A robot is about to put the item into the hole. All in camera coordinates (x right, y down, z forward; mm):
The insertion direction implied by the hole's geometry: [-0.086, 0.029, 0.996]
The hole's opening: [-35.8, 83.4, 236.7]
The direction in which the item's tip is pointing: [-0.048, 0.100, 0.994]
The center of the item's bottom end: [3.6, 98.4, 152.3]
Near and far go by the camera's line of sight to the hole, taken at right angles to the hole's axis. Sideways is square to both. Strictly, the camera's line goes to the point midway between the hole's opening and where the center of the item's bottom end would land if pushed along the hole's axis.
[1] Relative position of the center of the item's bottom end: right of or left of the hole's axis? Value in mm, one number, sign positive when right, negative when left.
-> 31.8
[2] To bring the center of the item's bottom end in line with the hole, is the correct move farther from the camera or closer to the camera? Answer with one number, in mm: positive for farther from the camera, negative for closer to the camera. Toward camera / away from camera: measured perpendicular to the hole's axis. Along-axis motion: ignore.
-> -17.8
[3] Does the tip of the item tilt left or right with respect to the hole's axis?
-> Right
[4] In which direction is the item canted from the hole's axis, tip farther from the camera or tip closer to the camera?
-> Farther
